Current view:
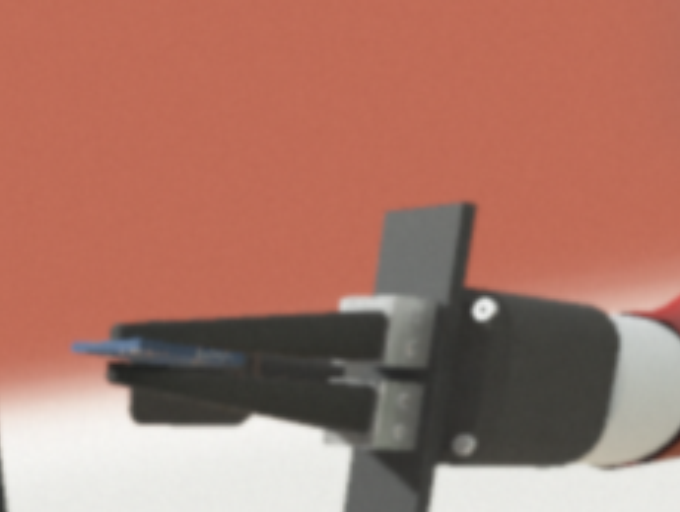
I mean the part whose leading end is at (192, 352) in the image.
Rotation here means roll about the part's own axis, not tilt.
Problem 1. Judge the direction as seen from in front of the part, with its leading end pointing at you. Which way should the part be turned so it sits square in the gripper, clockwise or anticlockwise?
Anticlockwise
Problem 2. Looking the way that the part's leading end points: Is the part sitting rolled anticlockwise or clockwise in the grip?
Anticlockwise
